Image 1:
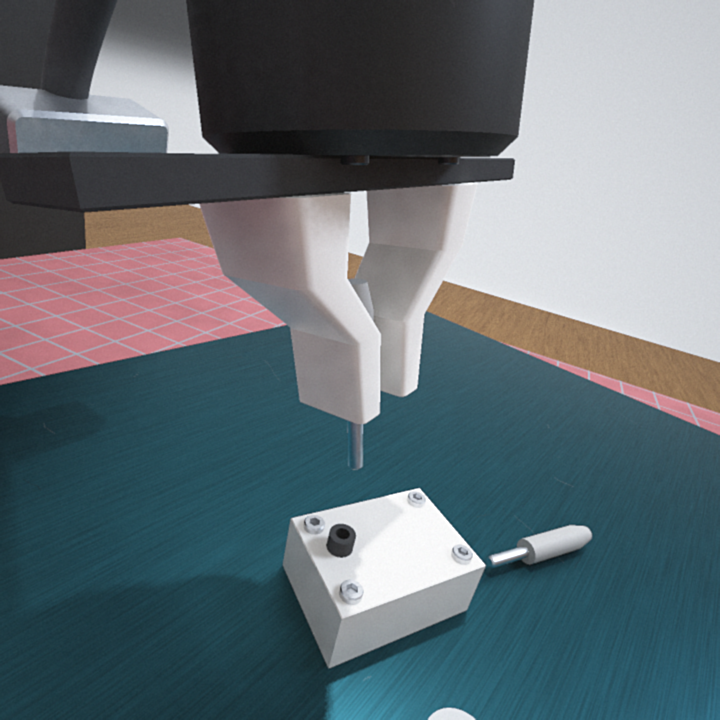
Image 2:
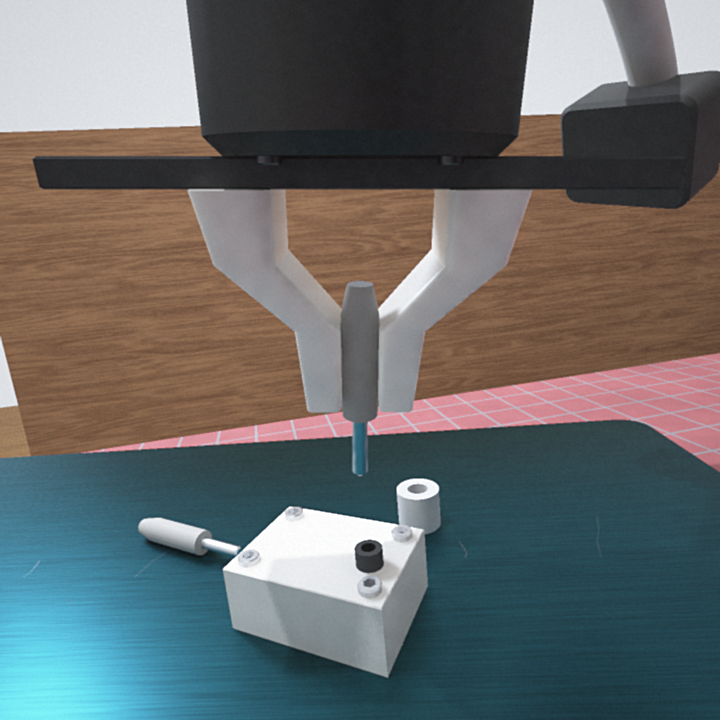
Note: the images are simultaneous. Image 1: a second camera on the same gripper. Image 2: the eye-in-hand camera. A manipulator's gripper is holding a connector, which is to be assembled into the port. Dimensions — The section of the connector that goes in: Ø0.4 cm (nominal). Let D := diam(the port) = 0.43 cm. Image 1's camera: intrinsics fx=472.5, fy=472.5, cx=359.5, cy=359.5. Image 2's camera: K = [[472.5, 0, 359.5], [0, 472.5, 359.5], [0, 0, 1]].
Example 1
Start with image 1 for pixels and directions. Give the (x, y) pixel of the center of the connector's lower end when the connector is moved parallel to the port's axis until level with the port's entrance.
x=340, y=530
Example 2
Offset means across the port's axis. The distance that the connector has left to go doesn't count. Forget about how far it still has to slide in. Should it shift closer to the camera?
Yes
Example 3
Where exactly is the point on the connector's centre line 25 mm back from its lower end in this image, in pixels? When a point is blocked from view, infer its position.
x=355, y=384
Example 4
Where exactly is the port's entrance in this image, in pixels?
x=342, y=533
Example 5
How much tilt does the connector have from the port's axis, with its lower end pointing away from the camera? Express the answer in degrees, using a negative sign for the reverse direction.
-0.6
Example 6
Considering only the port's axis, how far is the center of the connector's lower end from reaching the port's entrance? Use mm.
23.8 mm
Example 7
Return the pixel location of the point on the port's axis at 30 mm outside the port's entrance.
x=362, y=451
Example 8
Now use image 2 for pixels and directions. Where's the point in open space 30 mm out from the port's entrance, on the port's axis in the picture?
x=359, y=449
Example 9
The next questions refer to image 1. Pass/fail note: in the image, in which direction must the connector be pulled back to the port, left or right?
Right
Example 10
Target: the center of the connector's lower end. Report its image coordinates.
x=355, y=466
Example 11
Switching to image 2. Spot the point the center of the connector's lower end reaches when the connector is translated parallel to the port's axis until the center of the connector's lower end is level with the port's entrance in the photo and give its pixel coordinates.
x=367, y=550
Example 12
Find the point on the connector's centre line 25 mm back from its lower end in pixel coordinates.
x=360, y=389
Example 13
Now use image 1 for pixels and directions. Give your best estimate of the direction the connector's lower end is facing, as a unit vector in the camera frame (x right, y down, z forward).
[0.00, 0.92, 0.39]
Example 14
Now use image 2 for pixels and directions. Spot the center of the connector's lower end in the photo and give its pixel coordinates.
x=360, y=472
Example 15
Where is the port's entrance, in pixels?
x=368, y=547
